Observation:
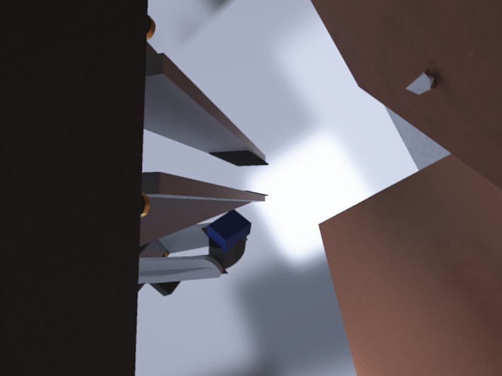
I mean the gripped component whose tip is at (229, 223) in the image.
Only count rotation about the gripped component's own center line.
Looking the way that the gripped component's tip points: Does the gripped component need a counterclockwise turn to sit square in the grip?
no
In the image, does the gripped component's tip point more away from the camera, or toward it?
toward
